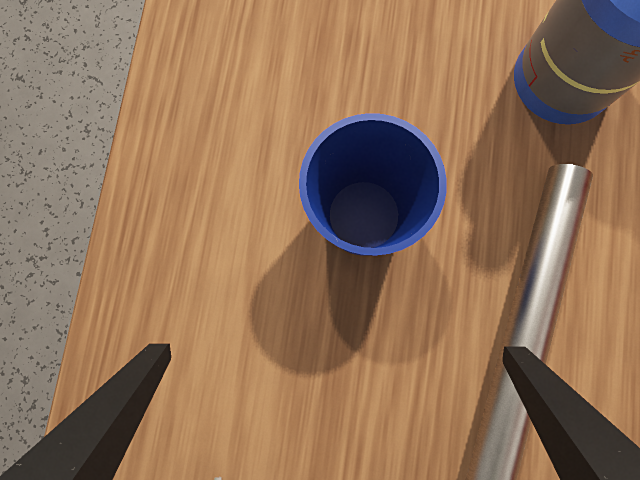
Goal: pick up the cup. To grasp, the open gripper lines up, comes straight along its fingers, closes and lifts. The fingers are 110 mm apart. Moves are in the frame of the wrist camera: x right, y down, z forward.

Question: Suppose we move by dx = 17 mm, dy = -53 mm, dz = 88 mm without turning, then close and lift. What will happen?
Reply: It's held firmly, and lifts cleanly.

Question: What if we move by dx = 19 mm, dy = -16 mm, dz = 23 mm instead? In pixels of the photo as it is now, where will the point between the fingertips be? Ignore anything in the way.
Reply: [383, 295]

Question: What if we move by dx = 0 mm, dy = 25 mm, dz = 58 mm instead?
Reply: [331, 378]

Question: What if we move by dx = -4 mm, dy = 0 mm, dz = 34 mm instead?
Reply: [321, 332]
